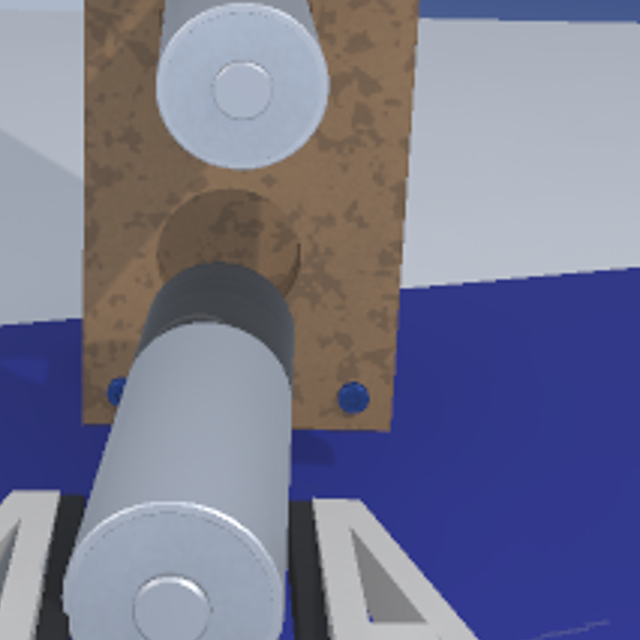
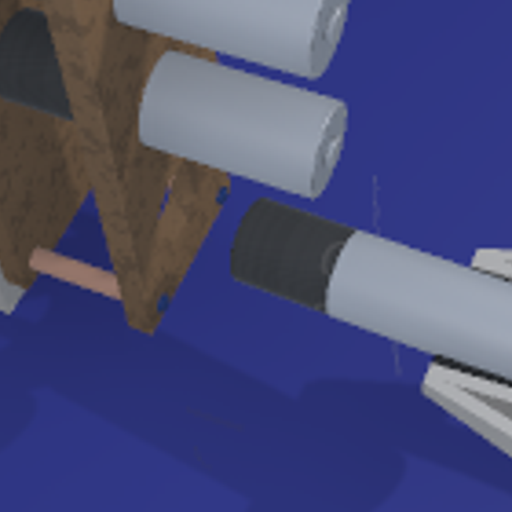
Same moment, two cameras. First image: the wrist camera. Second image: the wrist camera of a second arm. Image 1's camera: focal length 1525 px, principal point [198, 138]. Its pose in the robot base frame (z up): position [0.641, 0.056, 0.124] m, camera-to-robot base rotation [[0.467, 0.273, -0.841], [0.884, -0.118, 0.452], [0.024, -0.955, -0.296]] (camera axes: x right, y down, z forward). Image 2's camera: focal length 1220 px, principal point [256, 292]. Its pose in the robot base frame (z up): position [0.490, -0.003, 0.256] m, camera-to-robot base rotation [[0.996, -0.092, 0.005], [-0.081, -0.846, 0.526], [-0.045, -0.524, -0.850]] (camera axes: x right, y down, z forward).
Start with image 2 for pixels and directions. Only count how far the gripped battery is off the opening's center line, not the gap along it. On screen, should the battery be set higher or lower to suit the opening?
higher
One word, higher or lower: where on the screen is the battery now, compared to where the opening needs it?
lower
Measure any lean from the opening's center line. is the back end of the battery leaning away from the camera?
no
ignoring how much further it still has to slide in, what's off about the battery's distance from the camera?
it's too far
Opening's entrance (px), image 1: [228, 256]
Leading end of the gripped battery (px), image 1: [220, 331]
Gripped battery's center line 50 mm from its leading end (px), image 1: [187, 521]
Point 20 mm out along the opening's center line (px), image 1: [231, 318]
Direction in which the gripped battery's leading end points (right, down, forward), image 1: [0.07, -0.22, 0.97]
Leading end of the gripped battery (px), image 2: [249, 238]
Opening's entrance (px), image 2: [179, 200]
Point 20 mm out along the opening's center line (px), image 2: [266, 229]
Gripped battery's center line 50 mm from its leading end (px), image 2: [475, 320]
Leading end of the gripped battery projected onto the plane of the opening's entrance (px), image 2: [178, 214]
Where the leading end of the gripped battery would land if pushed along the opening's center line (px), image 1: [218, 280]
